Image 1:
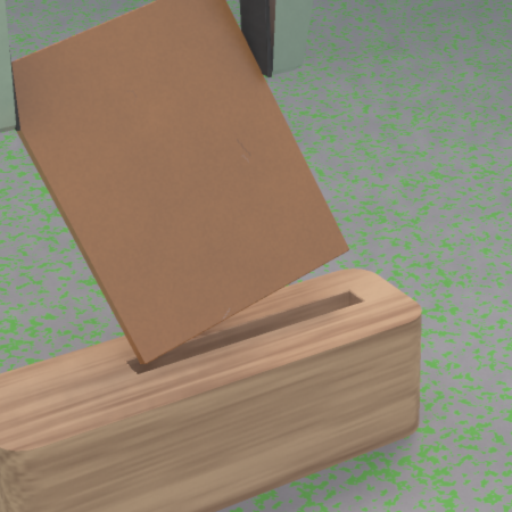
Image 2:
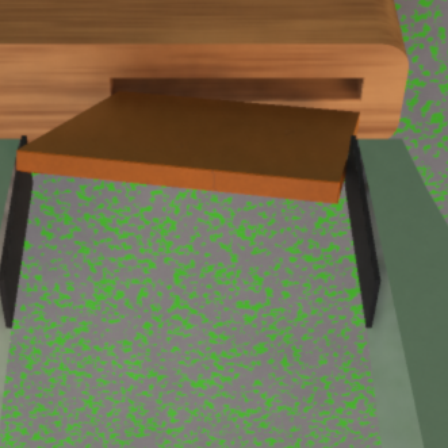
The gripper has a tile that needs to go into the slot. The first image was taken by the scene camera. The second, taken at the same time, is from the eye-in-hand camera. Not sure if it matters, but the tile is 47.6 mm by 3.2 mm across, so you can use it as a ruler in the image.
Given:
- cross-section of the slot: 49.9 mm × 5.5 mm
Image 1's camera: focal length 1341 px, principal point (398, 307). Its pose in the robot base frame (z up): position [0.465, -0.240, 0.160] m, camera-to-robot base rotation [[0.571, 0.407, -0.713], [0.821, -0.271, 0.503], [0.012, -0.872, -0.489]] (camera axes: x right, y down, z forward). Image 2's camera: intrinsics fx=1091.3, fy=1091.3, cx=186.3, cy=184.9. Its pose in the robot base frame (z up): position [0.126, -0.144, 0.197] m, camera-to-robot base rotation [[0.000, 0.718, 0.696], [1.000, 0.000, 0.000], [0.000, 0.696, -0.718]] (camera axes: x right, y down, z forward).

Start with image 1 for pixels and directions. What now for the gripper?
Swing the tile's tail end 24 deg right and 22 deg closer to the camera, pivoting on its leading end. Then guide it straight in.
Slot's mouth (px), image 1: (249, 329)
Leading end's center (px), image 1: (249, 305)
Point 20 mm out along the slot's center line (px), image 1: (245, 237)
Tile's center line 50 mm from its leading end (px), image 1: (127, 68)
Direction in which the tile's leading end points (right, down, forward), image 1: [0.44, 0.89, 0.16]
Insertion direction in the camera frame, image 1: [-0.01, 0.87, 0.49]
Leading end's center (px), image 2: (236, 109)
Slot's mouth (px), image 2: (236, 89)
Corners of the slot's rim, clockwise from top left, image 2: (110, 78), (363, 78), (360, 100), (111, 100)
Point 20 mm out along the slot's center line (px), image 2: (239, 157)
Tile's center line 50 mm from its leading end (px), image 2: (185, 163)
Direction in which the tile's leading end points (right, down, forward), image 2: [0.20, -0.23, 0.95]
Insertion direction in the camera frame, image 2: [0.00, -0.70, 0.72]
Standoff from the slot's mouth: 5.6 mm
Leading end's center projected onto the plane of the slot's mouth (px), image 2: (235, 91)
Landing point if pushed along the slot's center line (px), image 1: (250, 330)
